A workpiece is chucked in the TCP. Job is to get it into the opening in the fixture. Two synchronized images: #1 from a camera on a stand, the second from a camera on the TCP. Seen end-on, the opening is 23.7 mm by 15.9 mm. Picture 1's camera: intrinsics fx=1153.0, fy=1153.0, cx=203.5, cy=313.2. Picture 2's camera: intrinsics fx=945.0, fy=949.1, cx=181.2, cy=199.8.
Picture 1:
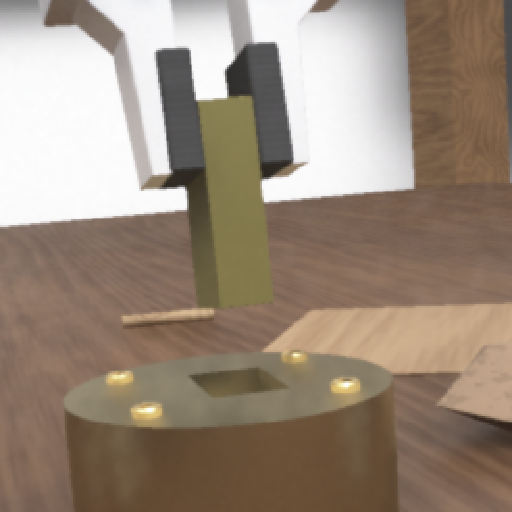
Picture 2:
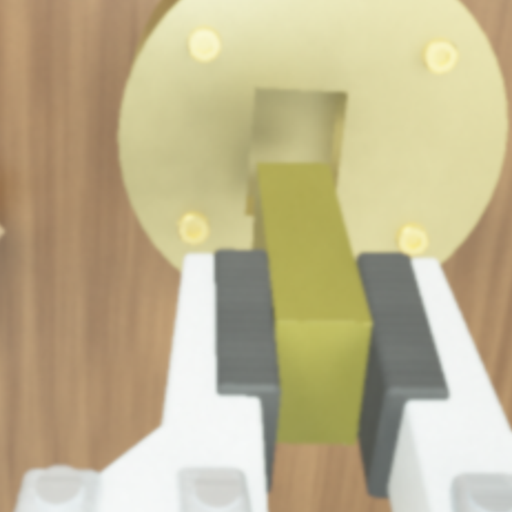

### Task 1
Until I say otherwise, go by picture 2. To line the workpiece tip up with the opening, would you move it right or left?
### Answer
right
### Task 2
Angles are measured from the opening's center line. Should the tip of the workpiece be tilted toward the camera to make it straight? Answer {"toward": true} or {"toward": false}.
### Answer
{"toward": false}
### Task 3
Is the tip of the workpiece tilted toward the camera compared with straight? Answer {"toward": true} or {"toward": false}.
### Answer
{"toward": true}
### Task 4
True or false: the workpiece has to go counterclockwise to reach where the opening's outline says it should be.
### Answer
False.
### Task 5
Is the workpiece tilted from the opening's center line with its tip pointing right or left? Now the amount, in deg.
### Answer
2° right
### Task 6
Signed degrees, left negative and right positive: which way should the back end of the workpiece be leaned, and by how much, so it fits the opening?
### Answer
+2°
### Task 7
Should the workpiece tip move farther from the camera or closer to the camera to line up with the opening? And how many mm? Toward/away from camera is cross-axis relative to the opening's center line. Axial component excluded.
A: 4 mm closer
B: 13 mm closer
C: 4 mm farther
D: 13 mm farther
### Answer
A
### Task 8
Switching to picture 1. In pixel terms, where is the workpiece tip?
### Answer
x=235, y=305
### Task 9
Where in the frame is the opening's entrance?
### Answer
x=236, y=381
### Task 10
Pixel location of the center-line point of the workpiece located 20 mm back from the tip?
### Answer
x=224, y=210
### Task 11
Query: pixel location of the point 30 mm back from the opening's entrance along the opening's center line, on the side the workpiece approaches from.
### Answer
x=225, y=237
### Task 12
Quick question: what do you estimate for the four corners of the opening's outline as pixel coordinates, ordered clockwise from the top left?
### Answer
x=187, y=375, x=258, y=366, x=290, y=387, x=212, y=397
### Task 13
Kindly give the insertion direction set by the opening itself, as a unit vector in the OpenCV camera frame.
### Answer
[0.08, 0.99, 0.15]
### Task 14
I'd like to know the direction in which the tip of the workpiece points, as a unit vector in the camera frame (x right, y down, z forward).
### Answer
[0.11, 0.99, 0.04]
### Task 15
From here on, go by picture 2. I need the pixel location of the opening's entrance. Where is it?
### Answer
x=295, y=155
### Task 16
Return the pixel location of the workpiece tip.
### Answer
x=288, y=215
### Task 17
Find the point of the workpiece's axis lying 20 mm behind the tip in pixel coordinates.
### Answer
x=300, y=285
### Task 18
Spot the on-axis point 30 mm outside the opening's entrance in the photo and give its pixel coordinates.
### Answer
x=315, y=224
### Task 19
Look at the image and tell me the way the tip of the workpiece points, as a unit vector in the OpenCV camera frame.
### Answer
[0.01, -0.48, 0.88]
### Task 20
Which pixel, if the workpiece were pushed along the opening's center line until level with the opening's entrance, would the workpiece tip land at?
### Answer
x=280, y=182
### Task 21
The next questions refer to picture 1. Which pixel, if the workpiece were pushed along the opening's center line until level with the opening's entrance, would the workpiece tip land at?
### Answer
x=240, y=375
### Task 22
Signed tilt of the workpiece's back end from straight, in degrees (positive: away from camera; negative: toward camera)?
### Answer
+7°
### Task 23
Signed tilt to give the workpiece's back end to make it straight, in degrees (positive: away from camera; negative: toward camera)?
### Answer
-7°
